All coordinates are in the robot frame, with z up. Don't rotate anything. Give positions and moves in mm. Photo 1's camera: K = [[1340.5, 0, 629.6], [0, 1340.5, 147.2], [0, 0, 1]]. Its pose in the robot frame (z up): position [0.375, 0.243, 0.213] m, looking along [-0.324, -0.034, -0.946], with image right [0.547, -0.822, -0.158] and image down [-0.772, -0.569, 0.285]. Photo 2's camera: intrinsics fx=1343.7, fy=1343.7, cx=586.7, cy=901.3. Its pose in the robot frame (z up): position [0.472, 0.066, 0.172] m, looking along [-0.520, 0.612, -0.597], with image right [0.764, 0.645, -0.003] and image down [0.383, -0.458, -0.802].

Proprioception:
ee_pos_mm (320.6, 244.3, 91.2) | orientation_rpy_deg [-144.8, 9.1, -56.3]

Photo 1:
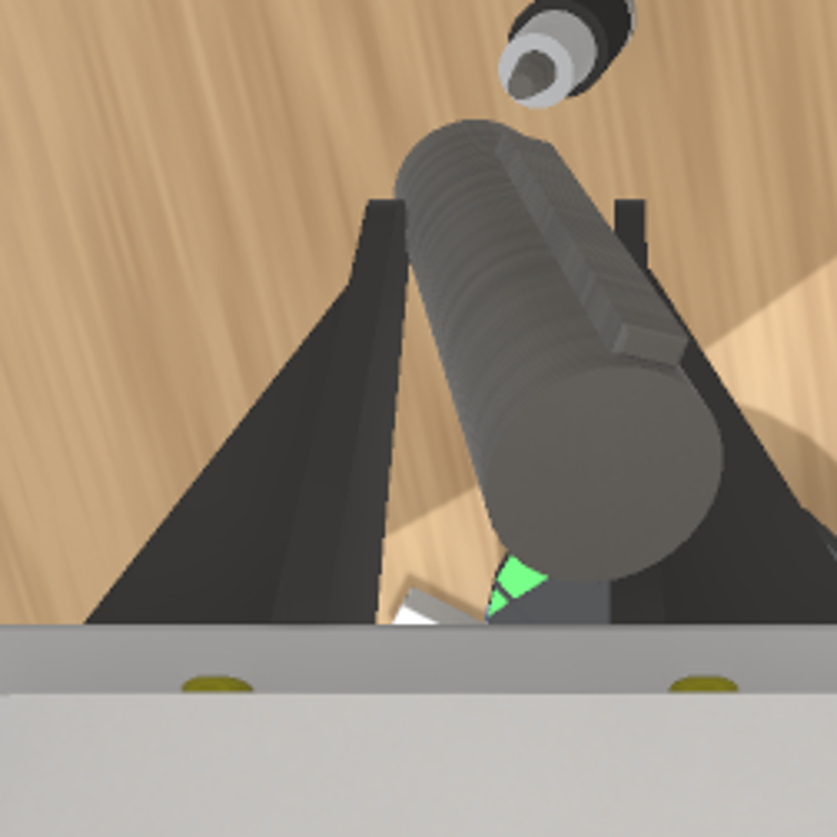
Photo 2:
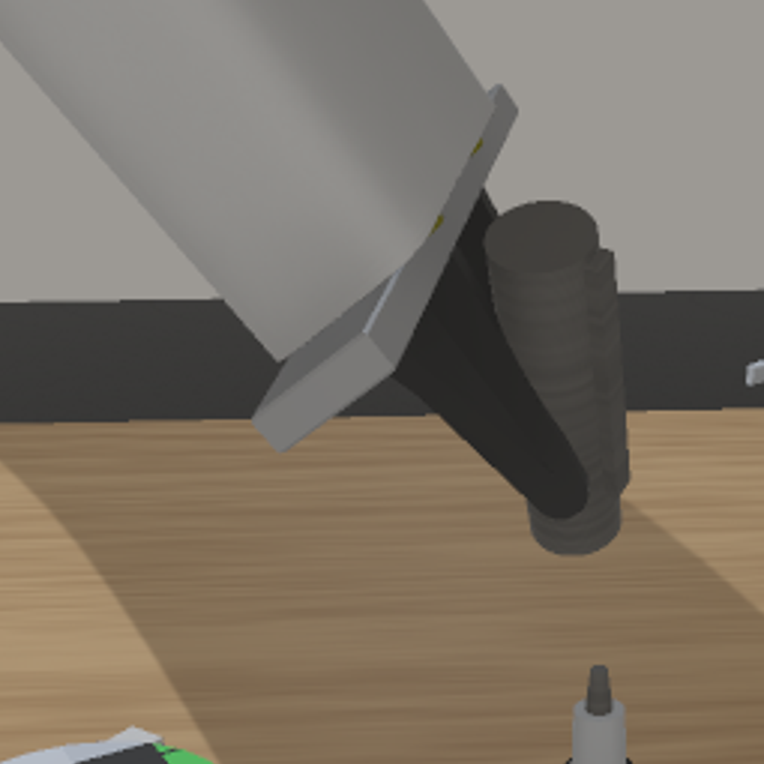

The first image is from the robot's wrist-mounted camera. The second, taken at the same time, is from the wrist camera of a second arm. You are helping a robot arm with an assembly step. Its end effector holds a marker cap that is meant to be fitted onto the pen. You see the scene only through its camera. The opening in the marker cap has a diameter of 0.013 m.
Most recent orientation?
[-144.8, 9.1, -56.3]
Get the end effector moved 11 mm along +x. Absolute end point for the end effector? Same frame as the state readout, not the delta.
(331.6, 244.3, 91.2)
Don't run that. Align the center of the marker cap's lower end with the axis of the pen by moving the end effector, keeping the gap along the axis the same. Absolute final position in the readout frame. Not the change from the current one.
(323.0, 248.2, 91.2)
